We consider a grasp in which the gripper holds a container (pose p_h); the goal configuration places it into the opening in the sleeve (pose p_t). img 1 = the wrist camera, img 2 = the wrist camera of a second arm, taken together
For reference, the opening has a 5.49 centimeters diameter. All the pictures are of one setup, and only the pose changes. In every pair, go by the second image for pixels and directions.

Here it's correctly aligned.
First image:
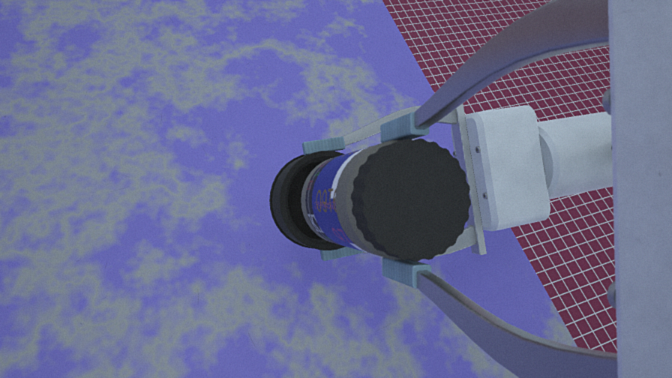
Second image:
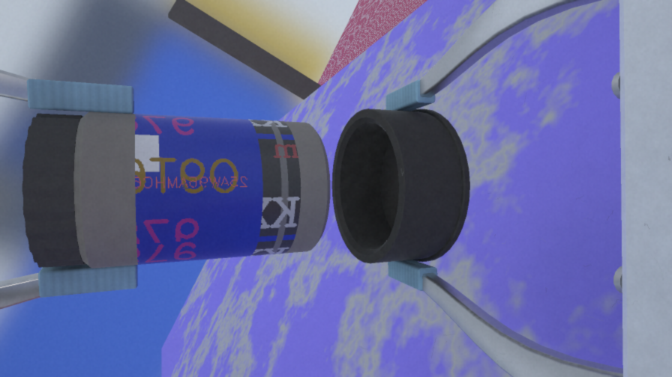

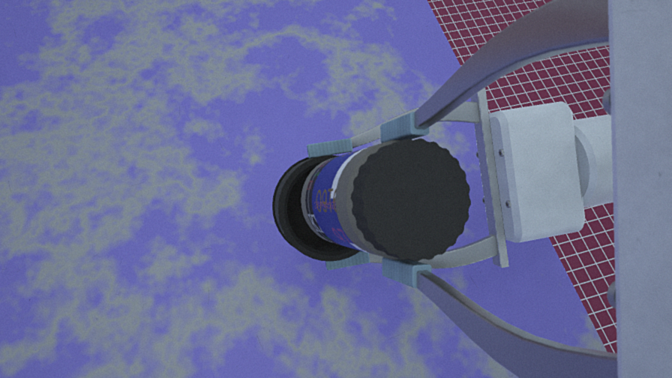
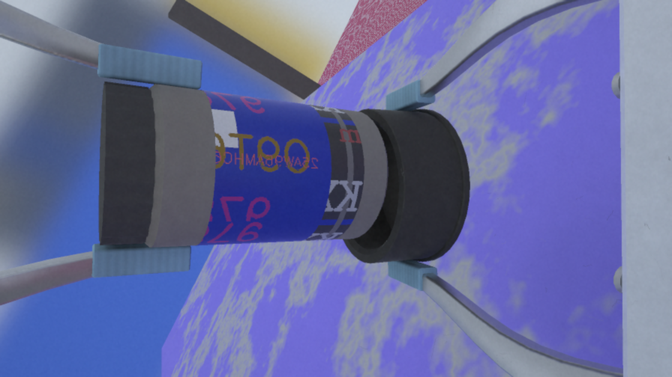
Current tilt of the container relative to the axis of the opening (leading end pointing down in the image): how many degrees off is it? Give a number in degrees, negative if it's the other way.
2

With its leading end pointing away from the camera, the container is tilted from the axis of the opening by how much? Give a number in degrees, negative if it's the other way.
7

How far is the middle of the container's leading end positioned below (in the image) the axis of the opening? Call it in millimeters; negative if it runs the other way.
-4.7

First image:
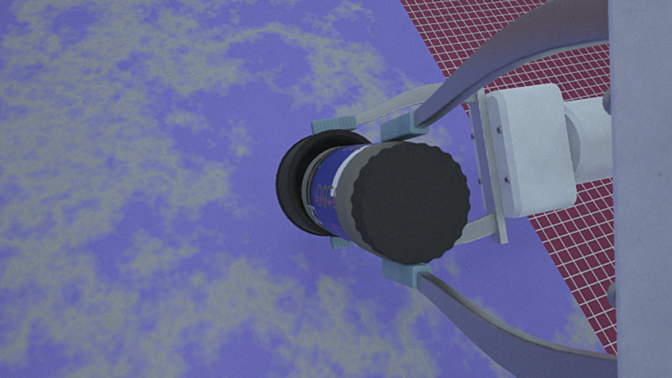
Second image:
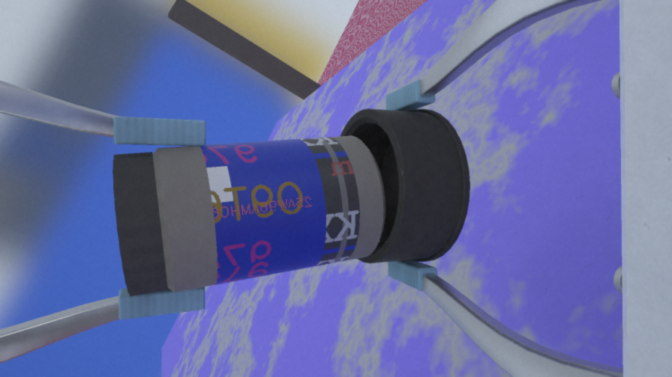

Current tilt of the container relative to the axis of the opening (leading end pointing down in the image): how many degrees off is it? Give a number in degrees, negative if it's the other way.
-5

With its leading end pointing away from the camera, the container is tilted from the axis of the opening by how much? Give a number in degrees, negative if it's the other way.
-1

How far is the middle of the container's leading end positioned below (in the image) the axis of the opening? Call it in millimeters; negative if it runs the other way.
4.3

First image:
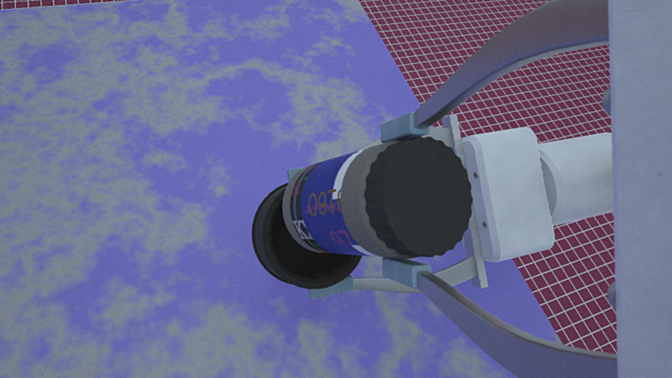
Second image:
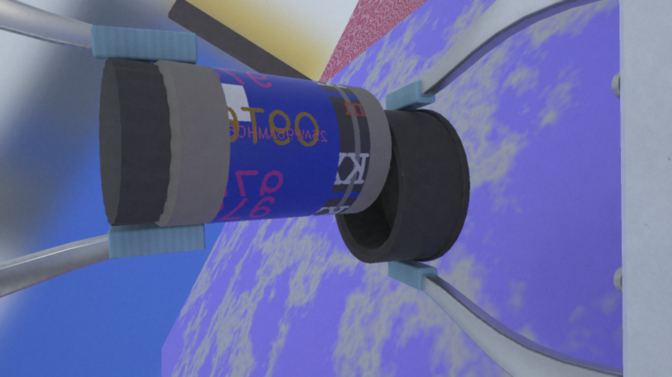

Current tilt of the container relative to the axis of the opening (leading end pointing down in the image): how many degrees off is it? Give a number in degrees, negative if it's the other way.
0

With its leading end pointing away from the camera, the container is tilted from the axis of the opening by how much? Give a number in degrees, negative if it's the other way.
11

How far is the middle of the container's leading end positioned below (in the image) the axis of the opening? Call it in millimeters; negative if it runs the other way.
-15.0
